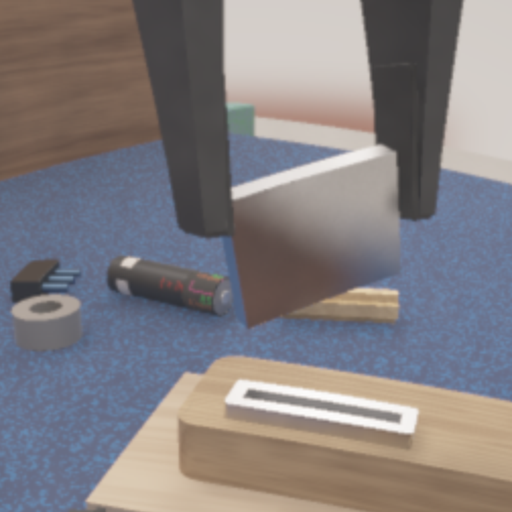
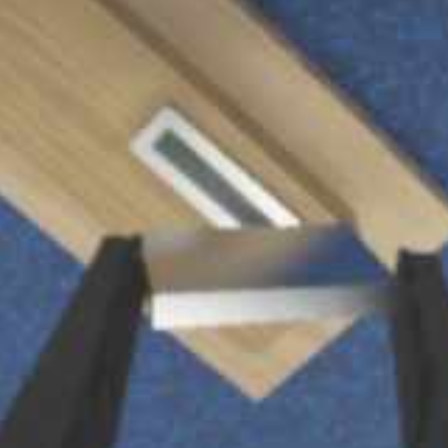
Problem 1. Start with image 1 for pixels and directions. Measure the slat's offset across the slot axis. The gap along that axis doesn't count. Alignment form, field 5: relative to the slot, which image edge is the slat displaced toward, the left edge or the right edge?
Left edge
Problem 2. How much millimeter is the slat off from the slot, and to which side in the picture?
2.8 mm to the left
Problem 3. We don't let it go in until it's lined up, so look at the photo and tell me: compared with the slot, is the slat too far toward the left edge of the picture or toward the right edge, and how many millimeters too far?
Toward the left edge, 2.8 mm
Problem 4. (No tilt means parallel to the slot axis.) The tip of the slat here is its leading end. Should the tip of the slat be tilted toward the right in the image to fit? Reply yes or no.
no
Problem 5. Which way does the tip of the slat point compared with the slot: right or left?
Right
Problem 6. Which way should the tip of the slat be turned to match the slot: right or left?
Left
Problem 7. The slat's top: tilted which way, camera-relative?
Toward the camera.
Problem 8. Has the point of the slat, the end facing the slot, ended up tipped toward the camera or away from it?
Away from it
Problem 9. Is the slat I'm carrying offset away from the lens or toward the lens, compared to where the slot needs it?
It's offset toward the lens.
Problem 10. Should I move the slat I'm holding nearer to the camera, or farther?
I should move it farther.
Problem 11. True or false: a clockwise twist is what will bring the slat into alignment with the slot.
True
